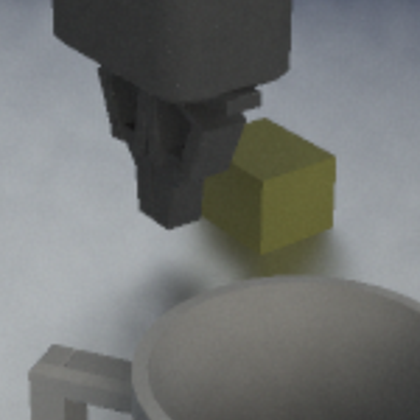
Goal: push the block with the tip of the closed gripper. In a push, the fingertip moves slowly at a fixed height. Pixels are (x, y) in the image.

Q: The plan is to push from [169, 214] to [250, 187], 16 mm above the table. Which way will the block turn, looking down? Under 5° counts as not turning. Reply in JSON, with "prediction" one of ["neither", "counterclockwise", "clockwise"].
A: {"prediction": "neither"}
